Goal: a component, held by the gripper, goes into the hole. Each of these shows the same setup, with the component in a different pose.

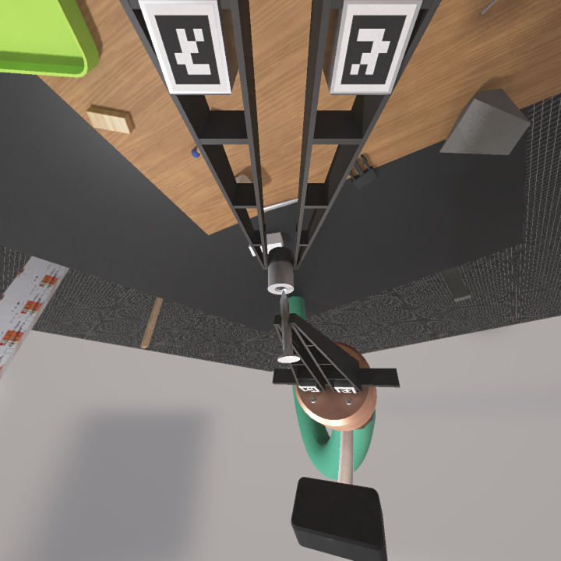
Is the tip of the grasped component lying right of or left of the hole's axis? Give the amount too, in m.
Right, 0.0019 m
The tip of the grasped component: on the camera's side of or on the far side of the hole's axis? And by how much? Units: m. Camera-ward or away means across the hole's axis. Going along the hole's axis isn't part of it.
Far side, 0.0012 m
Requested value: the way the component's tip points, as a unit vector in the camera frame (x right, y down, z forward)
[-0.05, -0.81, 0.58]

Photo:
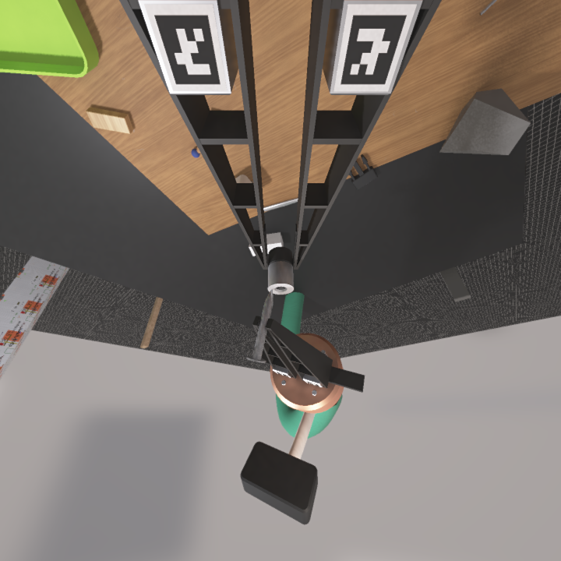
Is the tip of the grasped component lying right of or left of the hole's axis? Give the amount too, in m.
Left, 0.0060 m
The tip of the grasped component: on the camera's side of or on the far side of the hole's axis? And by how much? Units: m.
Camera's side, 0.0004 m
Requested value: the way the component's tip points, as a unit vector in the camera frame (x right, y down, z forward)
[0.21, -0.95, 0.21]

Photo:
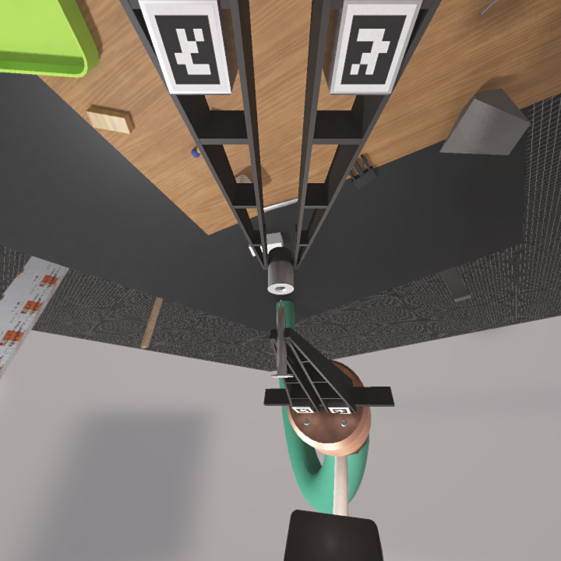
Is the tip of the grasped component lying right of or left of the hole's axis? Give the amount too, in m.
0.0000 m
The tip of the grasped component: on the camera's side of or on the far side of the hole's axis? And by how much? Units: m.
0.0000 m
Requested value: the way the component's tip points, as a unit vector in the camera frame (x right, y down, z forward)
[-0.01, -0.89, 0.46]

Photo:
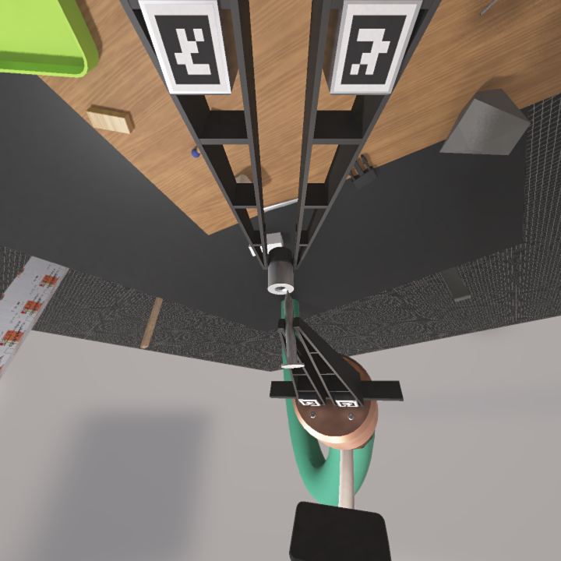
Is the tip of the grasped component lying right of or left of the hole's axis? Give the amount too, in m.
Right, 0.0044 m
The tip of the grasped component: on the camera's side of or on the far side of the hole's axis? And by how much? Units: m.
Camera's side, 0.0050 m
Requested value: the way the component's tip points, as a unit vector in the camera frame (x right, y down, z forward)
[-0.05, -0.87, 0.49]

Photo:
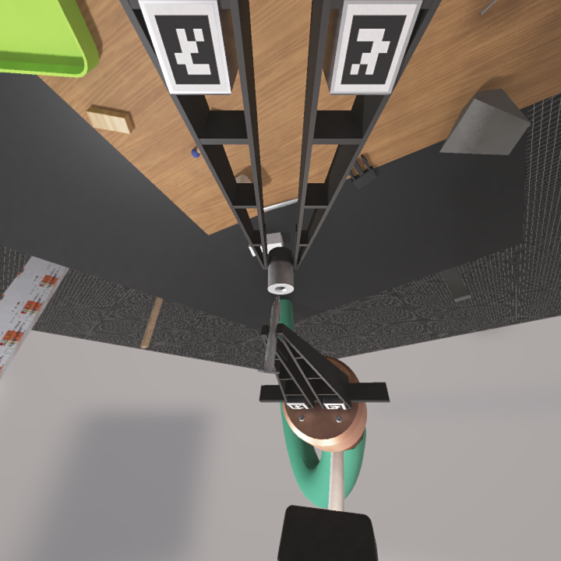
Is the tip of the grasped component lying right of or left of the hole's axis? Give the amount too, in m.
Left, 0.0018 m
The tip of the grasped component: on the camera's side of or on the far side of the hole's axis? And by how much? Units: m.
Camera's side, 0.0057 m
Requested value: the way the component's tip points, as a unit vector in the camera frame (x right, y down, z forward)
[0.12, -0.93, 0.35]

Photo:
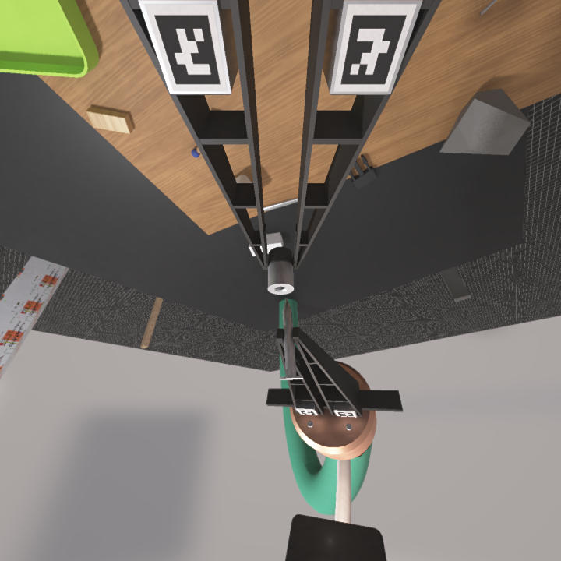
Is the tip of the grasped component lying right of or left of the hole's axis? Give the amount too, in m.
Right, 0.0035 m
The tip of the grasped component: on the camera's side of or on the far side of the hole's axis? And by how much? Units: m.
Camera's side, 0.0065 m
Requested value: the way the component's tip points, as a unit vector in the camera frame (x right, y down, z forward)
[-0.04, -0.88, 0.47]

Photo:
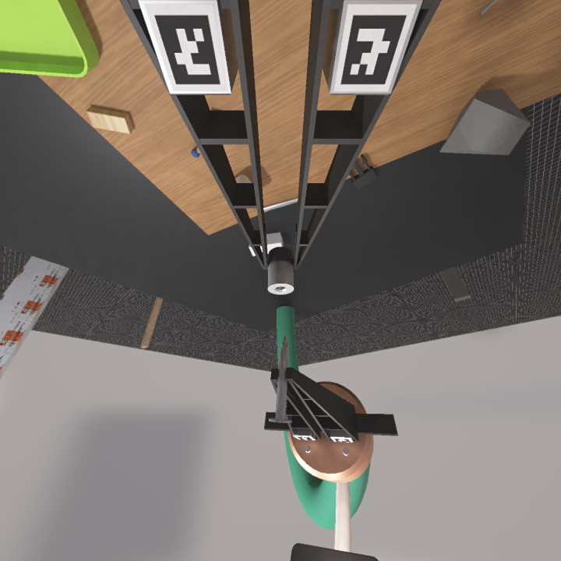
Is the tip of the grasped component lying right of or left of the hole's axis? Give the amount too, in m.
Right, 0.0022 m
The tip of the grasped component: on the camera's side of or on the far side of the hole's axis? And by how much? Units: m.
Far side, 0.0077 m
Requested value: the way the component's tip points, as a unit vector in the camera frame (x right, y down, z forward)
[0.07, -0.88, 0.48]

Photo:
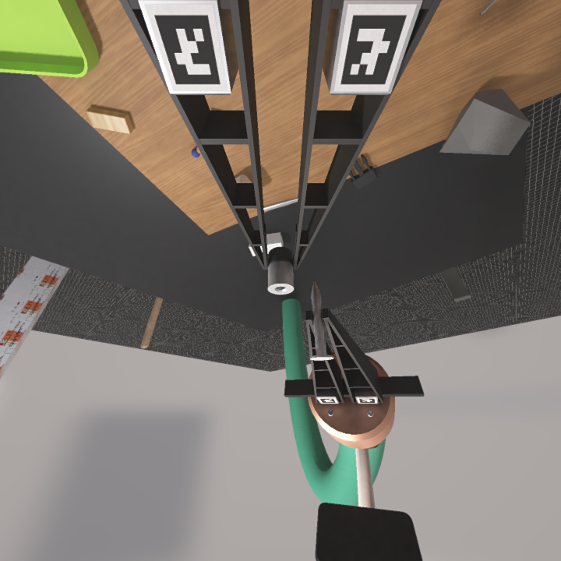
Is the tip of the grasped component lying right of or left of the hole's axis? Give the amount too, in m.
Right, 0.0221 m
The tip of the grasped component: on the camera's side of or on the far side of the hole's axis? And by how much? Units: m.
Camera's side, 0.0094 m
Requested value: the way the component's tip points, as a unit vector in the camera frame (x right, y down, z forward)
[-0.01, -0.89, 0.46]
